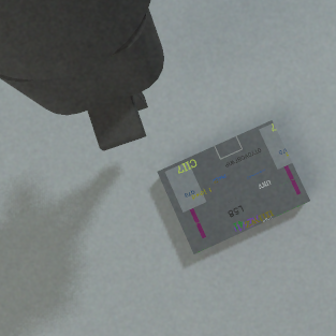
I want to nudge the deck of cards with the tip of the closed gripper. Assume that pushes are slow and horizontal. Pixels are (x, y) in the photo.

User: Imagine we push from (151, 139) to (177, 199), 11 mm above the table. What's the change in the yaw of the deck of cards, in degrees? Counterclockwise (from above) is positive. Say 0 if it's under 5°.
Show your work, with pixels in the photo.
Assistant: In the photo, it goes mostly down.
The center of mass is at (233, 187).
The push's line passes left of the center of mass.
Pushing down, left of the center of mass, turns it counterclockwise.
Answer: 22
